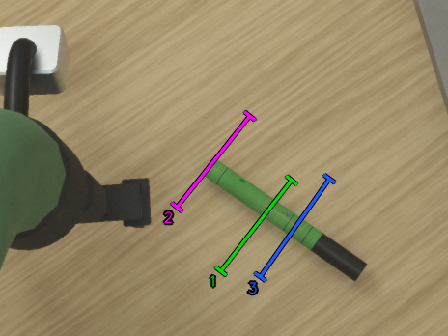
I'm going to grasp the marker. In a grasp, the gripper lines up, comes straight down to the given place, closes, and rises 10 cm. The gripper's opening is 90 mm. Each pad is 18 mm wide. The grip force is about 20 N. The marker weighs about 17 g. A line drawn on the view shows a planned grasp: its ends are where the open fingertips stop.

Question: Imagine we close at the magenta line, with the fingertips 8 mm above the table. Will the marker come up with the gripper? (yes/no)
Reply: yes
